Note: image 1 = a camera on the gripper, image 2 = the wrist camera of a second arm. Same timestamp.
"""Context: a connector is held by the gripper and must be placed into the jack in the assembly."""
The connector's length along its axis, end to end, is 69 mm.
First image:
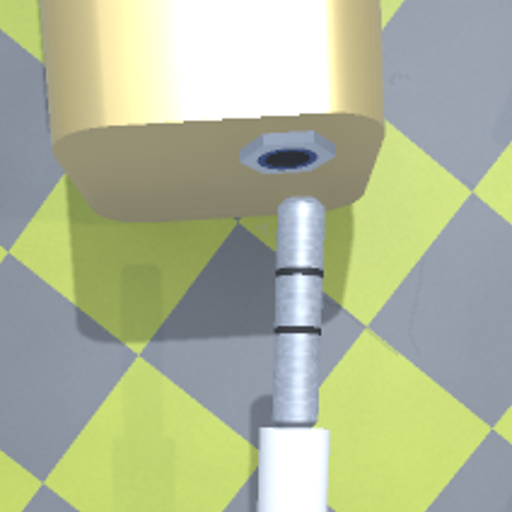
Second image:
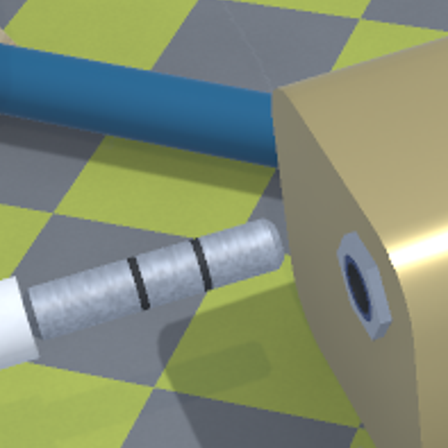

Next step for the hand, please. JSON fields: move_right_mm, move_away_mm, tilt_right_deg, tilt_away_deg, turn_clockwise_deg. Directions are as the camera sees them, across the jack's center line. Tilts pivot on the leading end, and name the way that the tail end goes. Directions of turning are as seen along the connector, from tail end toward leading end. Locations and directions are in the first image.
{"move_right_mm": -1.7, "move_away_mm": 13.0, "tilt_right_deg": 5, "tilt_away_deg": -2, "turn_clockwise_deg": 0}
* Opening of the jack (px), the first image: (287, 159)
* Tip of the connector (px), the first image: (301, 200)
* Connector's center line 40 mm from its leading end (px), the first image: (292, 500)
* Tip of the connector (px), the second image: (278, 241)
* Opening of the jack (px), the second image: (358, 288)
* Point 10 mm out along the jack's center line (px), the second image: (283, 314)
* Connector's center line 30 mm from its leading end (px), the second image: (27, 316)
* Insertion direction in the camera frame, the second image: [0.90, -0.30, 0.31]
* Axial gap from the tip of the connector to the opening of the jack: 10 mm
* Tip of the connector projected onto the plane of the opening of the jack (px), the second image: (354, 216)
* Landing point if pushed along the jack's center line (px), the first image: (298, 124)
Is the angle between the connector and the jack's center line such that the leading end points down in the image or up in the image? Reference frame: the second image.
Down
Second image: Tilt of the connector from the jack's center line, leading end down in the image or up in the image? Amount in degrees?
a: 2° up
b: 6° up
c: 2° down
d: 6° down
c
